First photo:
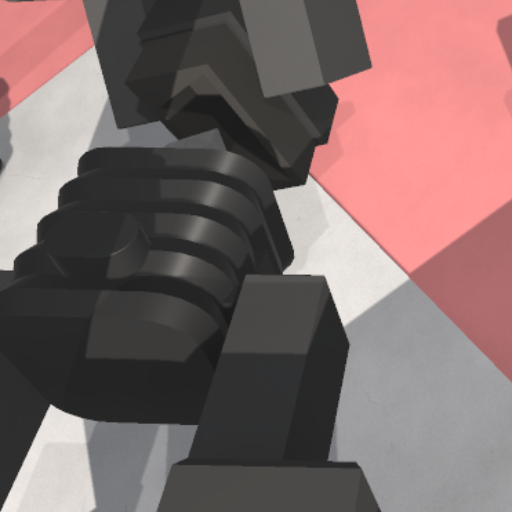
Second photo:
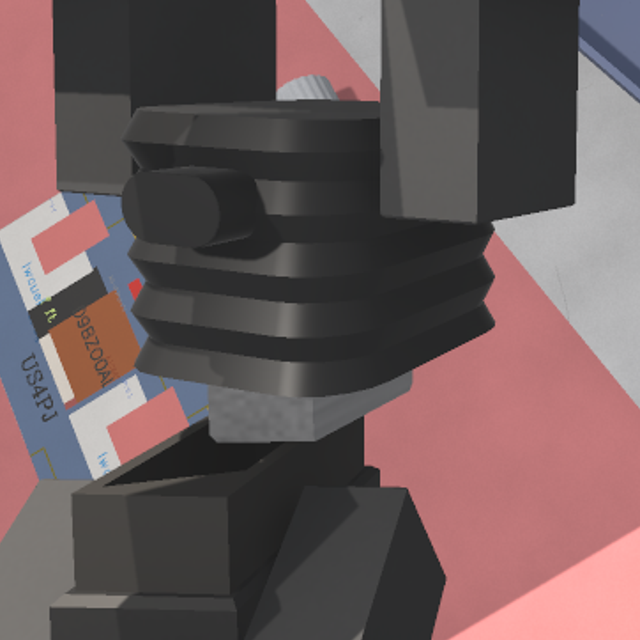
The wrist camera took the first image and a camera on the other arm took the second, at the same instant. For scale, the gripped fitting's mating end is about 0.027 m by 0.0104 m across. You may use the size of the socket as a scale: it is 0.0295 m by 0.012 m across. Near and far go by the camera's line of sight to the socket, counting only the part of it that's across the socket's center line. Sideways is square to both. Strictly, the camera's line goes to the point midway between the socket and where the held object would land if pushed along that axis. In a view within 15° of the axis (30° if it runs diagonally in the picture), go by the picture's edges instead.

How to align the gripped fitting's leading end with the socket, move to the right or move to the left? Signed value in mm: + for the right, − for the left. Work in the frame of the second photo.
-10.1

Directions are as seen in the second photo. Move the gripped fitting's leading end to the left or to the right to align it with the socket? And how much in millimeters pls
left, 10.1 mm

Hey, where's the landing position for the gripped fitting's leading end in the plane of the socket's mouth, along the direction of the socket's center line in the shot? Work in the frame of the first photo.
[211, 172]

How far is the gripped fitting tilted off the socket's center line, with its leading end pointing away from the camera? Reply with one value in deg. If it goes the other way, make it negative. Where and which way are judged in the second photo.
3

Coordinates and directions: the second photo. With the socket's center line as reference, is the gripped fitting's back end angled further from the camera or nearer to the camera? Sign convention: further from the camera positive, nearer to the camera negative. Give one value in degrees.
-3

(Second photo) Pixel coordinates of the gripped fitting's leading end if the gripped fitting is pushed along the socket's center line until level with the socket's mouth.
[332, 415]

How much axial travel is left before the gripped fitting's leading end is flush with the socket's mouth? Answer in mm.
0.8 mm

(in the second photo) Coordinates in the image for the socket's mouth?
[239, 436]

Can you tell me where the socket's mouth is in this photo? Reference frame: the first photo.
[221, 137]

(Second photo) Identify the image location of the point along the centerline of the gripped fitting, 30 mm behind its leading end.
[325, 169]

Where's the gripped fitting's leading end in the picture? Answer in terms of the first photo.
[210, 175]

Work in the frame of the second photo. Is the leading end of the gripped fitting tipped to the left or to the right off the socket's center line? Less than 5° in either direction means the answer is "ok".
ok

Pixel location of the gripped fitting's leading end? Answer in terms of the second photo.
[332, 408]

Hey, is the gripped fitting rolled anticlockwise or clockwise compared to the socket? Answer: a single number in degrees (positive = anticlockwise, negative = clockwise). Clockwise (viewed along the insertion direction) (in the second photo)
-16

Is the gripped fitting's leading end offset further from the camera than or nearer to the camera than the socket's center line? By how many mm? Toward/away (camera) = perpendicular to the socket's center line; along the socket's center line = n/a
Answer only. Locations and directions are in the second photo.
further, 4.2 mm

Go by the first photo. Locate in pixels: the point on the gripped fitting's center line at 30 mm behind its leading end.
[141, 328]

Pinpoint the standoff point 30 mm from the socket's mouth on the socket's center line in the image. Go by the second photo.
[232, 178]

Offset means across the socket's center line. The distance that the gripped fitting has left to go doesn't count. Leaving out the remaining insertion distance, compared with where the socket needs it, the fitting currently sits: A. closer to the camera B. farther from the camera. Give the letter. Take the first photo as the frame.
B

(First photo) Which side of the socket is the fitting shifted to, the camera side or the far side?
The far side, 10.9 mm.

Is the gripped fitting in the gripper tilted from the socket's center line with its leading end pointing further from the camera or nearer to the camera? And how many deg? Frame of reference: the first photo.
further, 2°
